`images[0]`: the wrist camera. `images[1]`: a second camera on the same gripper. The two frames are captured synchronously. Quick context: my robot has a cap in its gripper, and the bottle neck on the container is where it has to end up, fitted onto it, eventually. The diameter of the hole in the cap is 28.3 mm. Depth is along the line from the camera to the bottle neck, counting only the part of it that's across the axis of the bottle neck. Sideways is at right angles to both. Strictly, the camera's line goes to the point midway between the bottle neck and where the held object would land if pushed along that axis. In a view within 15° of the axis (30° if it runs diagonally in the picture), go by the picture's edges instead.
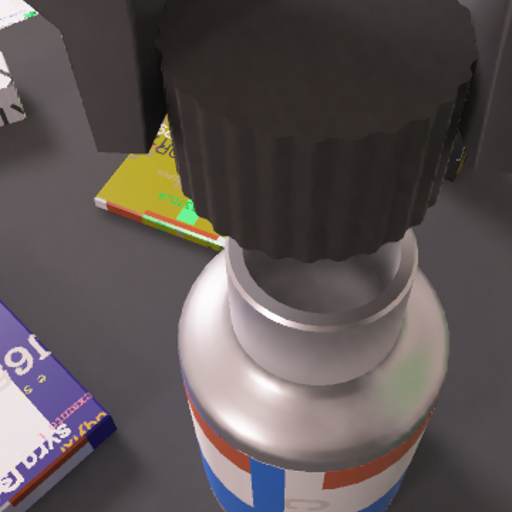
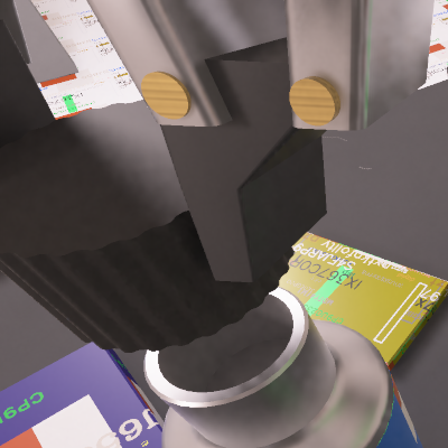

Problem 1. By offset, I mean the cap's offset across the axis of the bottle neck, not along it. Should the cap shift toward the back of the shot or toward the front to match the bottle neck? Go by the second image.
Toward the front
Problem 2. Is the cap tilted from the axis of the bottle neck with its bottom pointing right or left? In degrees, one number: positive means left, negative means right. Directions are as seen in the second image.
0.0
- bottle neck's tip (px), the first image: (321, 244)
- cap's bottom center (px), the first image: (310, 153)
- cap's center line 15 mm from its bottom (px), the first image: (315, 59)
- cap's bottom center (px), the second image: (184, 266)
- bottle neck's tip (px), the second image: (227, 338)
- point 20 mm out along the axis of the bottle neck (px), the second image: (164, 259)
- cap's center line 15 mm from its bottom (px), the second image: (127, 192)
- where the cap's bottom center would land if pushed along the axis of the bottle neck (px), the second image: (225, 319)
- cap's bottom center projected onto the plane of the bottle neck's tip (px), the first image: (306, 220)
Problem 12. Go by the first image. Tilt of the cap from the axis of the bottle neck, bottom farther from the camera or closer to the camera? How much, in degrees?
closer, 0.1°
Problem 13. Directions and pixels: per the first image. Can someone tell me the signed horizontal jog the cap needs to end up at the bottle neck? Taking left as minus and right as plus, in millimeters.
+2 mm
